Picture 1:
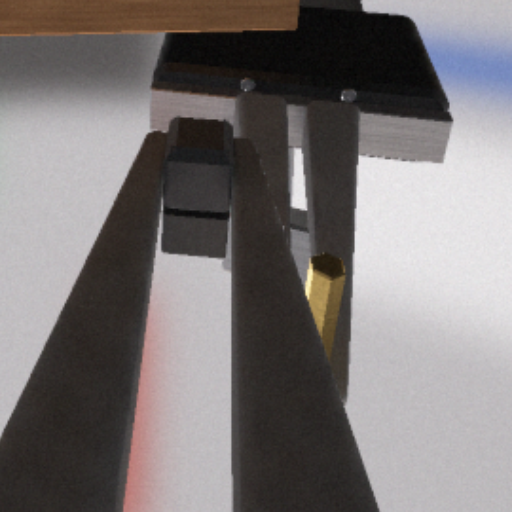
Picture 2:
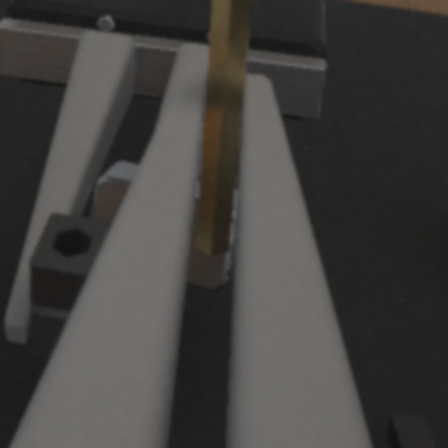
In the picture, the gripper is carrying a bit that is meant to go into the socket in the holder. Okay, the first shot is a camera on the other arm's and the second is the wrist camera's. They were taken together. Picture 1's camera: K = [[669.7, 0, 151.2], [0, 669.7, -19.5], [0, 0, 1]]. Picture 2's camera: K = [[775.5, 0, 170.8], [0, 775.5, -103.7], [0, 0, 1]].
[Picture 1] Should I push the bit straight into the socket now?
Not yet. Swing the bit's rear end 2° toward the camera, pivoting on its tip. Move the bit 27 mm left and 1 mm away from the camera. Then push it straight in.
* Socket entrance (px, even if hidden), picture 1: [194, 232]
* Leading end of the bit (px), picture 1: [328, 264]
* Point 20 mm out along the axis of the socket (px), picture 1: [190, 305]
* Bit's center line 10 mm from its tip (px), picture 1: [321, 301]
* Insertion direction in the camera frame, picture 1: [0.03, -0.93, -0.36]
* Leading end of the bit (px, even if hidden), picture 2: [213, 243]
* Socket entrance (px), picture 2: [72, 241]
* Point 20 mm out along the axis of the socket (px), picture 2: [73, 153]
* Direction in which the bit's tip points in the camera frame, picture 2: [-0.04, 0.93, 0.36]
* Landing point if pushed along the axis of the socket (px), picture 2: [212, 248]
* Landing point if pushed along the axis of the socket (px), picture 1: [328, 259]
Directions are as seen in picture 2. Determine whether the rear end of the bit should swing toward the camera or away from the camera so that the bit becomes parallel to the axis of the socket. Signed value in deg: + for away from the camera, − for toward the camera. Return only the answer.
2
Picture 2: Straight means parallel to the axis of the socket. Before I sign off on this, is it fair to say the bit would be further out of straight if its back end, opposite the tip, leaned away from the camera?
No
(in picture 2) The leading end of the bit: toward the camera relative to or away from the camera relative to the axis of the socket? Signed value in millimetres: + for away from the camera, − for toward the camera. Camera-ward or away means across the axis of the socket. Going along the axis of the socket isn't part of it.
0
